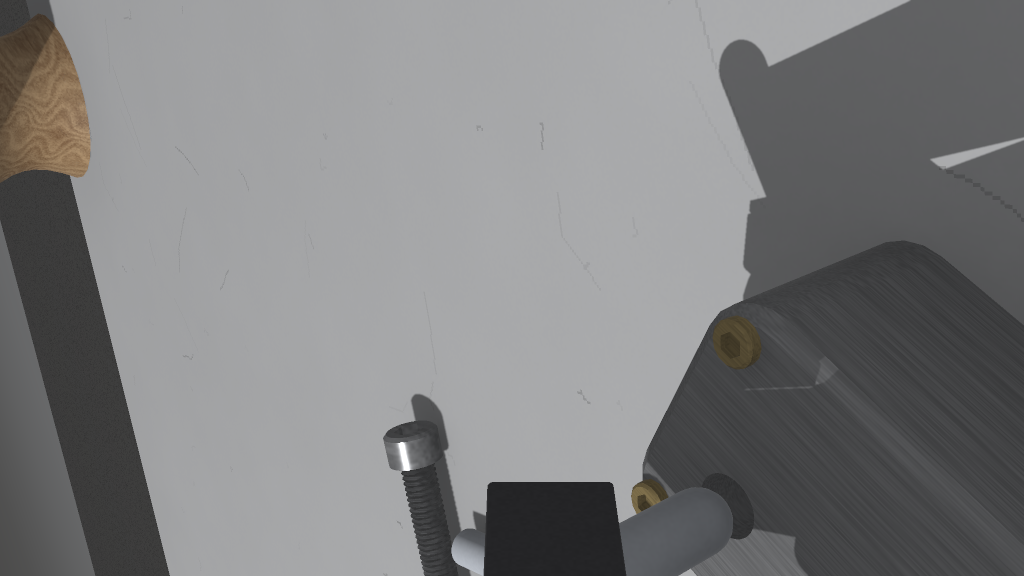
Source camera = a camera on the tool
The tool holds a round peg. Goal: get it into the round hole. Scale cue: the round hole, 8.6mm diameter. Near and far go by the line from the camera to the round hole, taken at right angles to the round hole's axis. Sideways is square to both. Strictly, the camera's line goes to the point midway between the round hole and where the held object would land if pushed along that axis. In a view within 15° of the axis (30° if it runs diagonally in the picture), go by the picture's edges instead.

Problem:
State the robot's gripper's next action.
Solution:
It's lined up and straight, so push it straight in.
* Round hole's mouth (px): [727, 506]
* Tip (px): [721, 509]
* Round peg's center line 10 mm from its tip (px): [663, 541]
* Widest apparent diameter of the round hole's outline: 72 px
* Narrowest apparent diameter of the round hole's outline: 44 px
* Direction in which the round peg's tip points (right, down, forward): [0.78, -0.27, 0.56]
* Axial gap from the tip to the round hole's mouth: 1.0 mm
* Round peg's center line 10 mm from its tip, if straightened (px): [663, 541]
